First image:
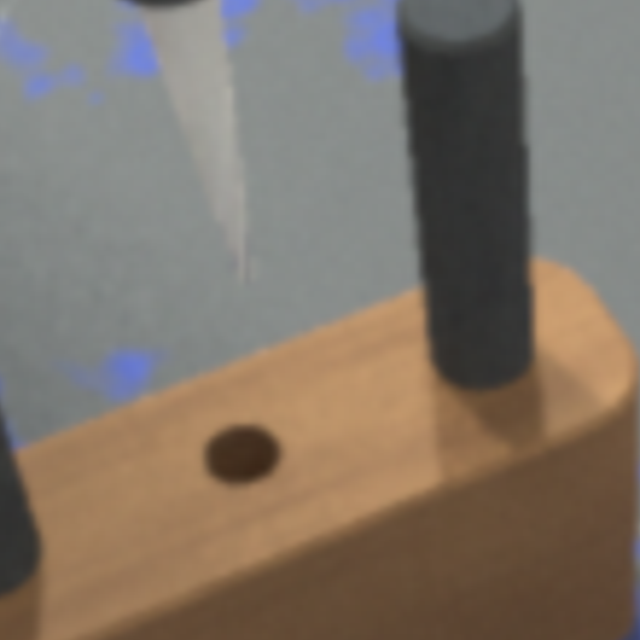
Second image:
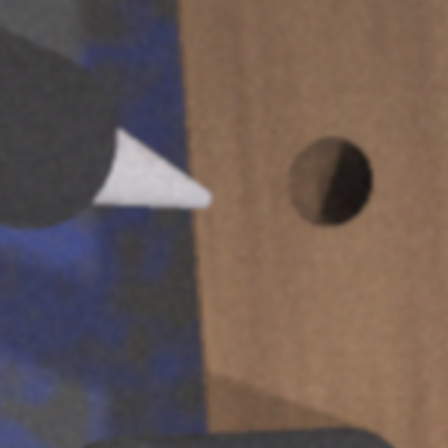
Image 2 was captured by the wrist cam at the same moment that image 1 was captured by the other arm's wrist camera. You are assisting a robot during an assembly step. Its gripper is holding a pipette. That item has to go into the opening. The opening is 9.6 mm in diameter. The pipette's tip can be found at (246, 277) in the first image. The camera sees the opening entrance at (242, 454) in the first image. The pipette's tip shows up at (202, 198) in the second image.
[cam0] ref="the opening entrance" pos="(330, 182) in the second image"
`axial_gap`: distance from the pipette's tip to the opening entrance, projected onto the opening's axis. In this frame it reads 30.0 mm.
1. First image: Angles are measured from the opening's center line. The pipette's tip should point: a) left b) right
a

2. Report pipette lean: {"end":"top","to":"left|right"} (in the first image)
{"end":"top","to":"left"}

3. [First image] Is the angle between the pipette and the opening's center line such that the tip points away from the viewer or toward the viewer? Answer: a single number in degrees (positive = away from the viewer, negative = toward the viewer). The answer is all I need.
-6

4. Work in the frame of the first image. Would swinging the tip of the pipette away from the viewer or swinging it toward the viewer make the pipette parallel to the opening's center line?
Away
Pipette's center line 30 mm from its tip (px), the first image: (191, 53)
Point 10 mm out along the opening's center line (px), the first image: (231, 400)
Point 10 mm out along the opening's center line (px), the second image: (294, 173)
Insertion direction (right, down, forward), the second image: [0.49, 0.00, 0.87]
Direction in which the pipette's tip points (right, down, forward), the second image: [0.40, 0.02, 0.92]
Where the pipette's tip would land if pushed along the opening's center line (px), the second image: (319, 221)
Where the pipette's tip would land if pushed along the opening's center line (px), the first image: (277, 450)
